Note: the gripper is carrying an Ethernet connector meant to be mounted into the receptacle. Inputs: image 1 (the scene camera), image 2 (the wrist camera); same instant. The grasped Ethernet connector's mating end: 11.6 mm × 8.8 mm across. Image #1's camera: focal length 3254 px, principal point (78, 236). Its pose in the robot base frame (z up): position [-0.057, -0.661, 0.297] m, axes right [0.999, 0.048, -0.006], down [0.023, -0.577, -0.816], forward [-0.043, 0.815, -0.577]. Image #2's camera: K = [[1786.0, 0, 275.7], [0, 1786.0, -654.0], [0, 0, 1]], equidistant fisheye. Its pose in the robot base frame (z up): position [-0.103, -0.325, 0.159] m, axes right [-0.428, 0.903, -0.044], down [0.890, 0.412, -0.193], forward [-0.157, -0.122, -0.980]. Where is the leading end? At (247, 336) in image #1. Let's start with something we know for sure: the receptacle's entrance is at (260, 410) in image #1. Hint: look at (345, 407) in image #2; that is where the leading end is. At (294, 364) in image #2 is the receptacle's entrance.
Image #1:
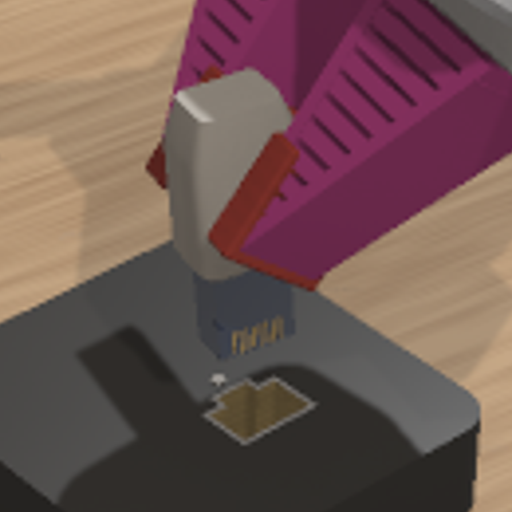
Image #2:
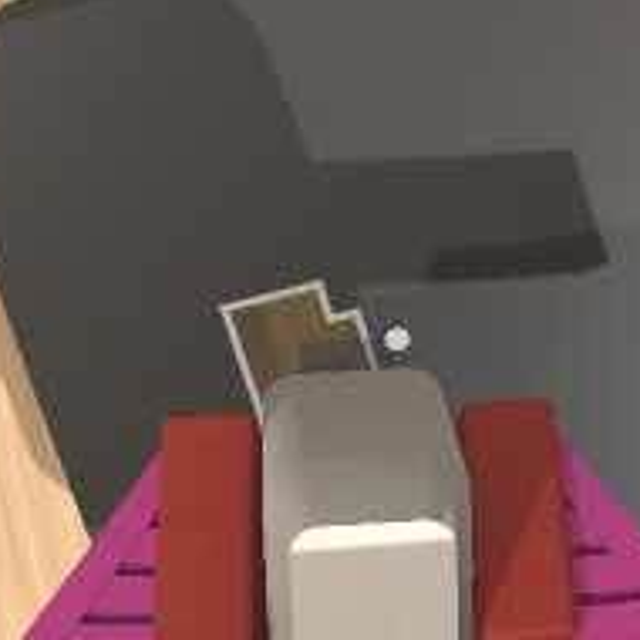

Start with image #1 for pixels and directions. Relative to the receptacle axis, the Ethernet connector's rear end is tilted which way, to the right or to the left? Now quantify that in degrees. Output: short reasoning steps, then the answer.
Leading end at (247, 336)
30 mm back along its center line: (232, 154)
If it were straight, that would be at (252, 156)
The difference has a component of 19.8 px to the left
At about 7.54 px/mm, that's 19.8 / 7.54 = 2.6 mm
Its rear end leans asin(2.6 / 30) = 5° that way, so its leading end points to the right
Answer: left, 5 deg
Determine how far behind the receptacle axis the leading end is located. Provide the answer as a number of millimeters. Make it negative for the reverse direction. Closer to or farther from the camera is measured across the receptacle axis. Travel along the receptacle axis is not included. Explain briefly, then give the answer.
Image #1: leading end at (247, 336), receptacle at (260, 410)
Image #2: leading end at (345, 407), receptacle at (294, 364)
Let g be the gap along the axis, d the offset away from image #1's camera, and s the offset to the right in image #1
s ≈ -2.1 mm
In image #1 it looks 10.1 mm out along the axis: 0.78 g + 0.62 d = 10.1
In image #2 it looks 4.2 mm across the axis (right is positive): 0.93 d - 0.36 s = 4.2
Solving: g = 10.0 mm, d = 3.7 mm
Answer: 3.7
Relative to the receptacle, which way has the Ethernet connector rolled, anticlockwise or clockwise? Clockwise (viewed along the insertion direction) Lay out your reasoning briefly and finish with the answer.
Across its leading end, its midline runs from (209, 350) to (284, 323)
Matched to the receptacle, that would run from (215, 355) to (278, 318)
So it's rolled about 14° clockwise
Answer: clockwise
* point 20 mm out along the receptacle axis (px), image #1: (263, 294)
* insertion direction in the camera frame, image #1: [0.01, 0.82, 0.58]
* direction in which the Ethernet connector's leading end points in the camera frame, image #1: [0.09, 0.82, 0.56]
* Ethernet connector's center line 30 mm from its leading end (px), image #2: (366, 555)
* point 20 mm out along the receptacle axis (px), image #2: (285, 462)
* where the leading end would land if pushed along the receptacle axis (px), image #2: (346, 362)
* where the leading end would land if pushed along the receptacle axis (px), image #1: (245, 393)
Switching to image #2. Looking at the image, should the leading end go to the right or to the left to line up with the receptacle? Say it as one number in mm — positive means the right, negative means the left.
-4.2
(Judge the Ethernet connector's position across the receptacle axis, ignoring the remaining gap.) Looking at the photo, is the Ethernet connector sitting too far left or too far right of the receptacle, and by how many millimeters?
Too far right, 4.2 mm
